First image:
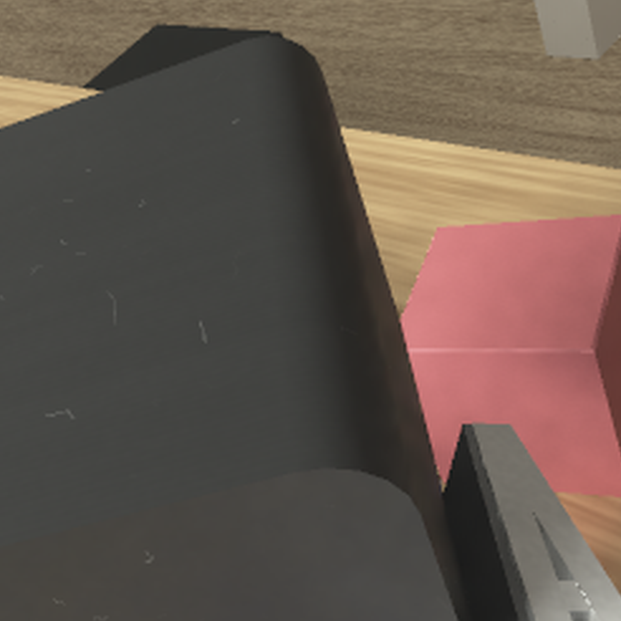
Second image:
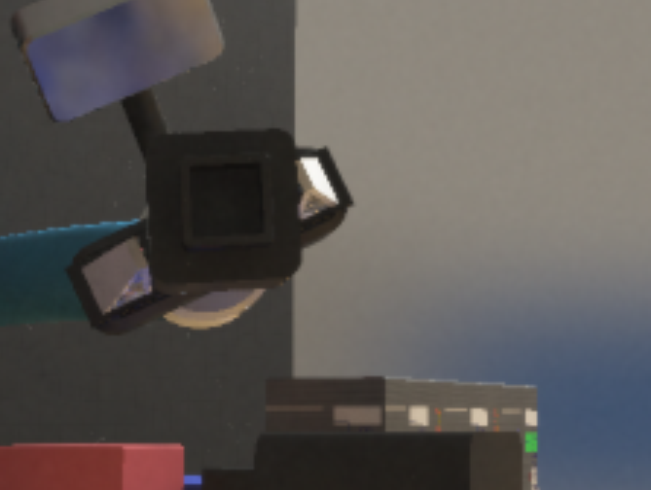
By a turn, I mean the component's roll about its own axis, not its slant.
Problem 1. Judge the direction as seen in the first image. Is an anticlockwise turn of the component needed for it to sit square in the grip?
no

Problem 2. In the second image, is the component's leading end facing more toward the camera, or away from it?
toward
